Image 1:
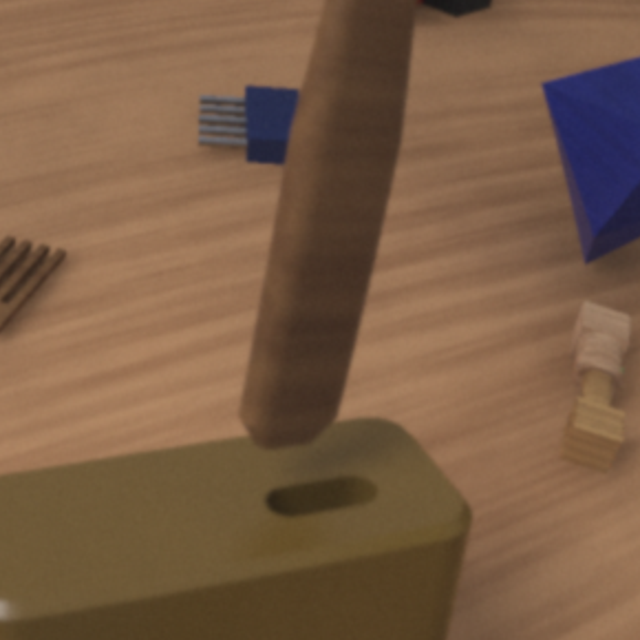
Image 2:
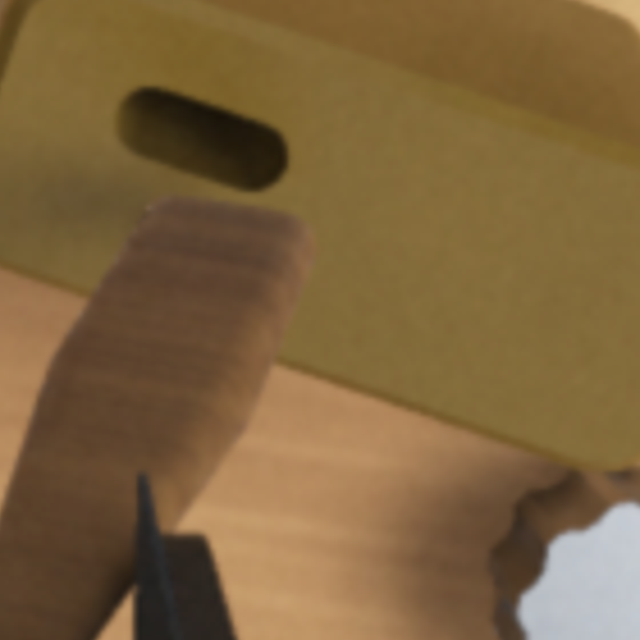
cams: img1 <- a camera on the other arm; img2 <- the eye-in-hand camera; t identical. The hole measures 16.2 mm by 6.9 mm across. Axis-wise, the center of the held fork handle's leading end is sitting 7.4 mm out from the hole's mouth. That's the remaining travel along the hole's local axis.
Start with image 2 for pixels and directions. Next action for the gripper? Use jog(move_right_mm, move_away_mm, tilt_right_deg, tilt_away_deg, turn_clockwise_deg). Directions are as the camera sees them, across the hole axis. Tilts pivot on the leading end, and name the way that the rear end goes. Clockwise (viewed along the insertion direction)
jog(-3.0, -5.2, 9, 3, 14)
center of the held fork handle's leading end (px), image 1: (283, 440)
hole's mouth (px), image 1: (322, 495)
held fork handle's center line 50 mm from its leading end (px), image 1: (360, 66)
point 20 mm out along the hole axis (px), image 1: (331, 365)
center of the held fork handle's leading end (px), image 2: (235, 222)
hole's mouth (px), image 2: (201, 139)
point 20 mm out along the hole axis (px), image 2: (199, 217)
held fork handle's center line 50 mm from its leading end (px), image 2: (127, 434)
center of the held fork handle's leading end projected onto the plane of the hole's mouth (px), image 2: (234, 193)
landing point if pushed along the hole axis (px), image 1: (281, 485)
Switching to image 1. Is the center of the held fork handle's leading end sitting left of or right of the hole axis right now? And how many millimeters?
left, 5.7 mm
